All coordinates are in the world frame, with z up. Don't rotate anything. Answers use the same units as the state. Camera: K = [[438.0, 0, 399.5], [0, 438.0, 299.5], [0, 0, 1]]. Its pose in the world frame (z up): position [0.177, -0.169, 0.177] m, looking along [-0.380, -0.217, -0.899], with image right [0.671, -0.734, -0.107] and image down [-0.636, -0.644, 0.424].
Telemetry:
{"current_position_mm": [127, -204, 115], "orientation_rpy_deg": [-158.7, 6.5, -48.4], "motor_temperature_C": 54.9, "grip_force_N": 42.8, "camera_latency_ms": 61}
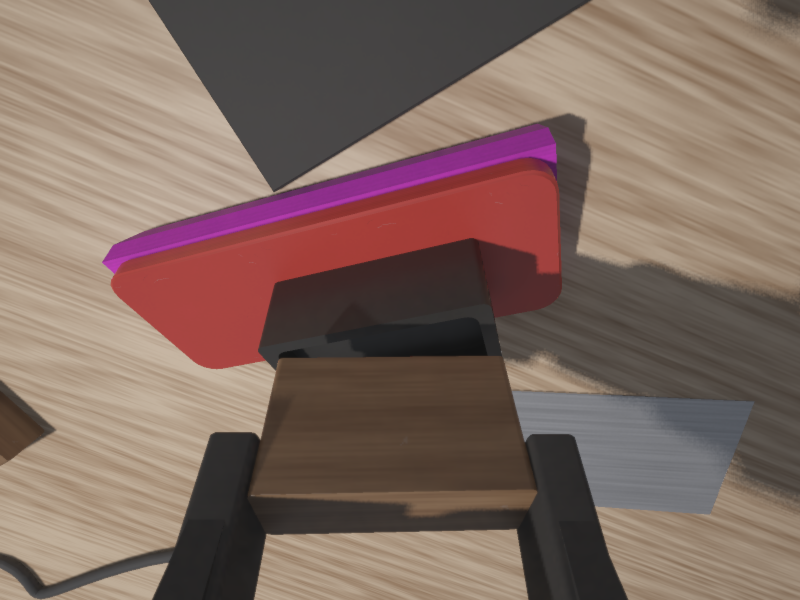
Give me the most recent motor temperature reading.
54.9 C
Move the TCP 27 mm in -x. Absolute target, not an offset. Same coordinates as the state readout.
[100, -204, 115]
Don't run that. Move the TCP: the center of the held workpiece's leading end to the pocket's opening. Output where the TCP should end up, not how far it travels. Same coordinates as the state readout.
[122, -203, 102]
